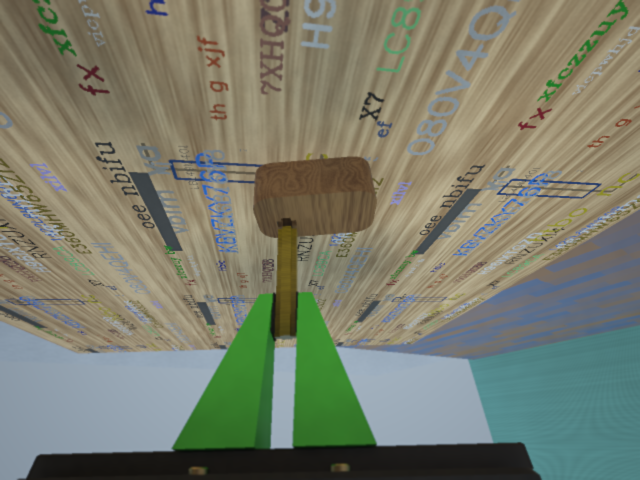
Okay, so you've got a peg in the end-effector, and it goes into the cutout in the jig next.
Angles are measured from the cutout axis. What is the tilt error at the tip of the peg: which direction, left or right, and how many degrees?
Right, 2°
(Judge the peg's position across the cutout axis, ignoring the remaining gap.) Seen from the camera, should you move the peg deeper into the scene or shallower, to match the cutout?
Shallower
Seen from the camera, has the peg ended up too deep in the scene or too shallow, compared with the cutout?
Too deep
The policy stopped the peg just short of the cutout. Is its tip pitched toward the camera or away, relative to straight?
Its tip is pitched toward the camera.
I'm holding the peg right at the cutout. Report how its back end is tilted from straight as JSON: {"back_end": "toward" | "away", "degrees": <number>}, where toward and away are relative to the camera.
{"back_end": "away", "degrees": 4}
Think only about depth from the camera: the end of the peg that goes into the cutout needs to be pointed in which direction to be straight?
Away from the camera
